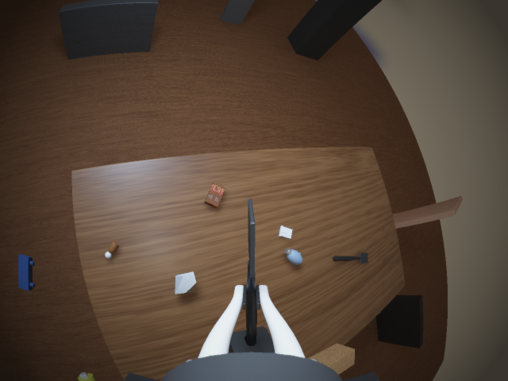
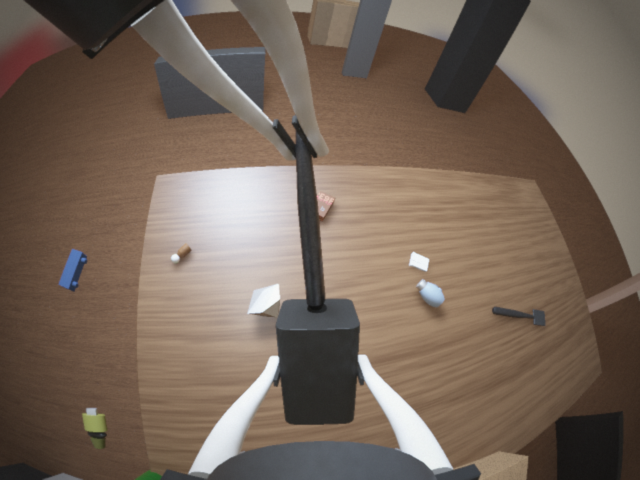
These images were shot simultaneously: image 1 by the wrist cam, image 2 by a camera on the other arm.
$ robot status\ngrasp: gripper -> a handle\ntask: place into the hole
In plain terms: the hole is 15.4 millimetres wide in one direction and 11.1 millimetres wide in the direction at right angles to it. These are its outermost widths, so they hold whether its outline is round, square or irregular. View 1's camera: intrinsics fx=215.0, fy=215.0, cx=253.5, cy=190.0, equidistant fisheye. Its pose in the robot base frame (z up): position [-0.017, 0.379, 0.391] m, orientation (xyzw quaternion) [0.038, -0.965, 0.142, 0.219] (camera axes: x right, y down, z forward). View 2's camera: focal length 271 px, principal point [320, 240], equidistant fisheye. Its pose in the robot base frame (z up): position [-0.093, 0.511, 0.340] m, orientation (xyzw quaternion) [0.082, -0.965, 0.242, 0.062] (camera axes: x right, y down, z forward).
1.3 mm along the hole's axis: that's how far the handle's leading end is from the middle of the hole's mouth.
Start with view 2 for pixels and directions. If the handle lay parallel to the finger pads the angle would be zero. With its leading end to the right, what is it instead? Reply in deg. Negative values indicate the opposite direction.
0
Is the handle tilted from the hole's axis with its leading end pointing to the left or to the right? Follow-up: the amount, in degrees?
Right, 4°
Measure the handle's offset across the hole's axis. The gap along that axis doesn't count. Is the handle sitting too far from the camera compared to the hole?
No
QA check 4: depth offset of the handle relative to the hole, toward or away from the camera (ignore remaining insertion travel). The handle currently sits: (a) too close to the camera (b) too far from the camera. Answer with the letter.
a
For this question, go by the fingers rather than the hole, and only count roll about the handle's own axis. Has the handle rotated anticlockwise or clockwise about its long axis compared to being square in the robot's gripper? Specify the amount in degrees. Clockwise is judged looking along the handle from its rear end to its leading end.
Anticlockwise, 3°
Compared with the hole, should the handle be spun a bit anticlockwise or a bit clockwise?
anticlockwise
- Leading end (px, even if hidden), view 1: [251, 341]
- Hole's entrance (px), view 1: [250, 340]
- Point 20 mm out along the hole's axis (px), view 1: [251, 330]
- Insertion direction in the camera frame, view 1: [-0.07, 0.93, 0.36]
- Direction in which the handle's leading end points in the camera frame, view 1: [-0.01, 0.92, 0.38]
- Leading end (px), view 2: [316, 307]
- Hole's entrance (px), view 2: [316, 307]
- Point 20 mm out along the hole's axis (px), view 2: [316, 274]
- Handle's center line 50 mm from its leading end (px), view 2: [308, 217]
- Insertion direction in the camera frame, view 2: [0.01, 0.99, 0.15]
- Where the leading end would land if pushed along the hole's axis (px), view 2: [317, 309]
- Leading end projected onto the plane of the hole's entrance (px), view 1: [251, 342]
